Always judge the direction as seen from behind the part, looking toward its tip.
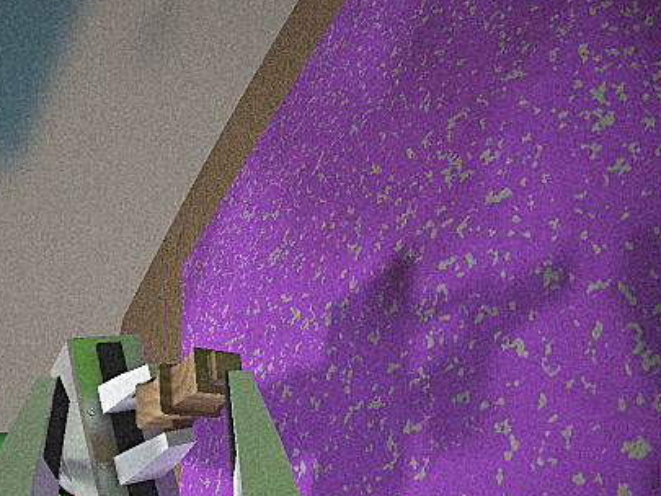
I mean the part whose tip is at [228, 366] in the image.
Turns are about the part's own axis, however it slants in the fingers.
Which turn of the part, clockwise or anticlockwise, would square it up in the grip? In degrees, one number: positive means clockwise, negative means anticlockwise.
12.2
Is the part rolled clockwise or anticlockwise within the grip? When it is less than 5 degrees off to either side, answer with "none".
Anticlockwise
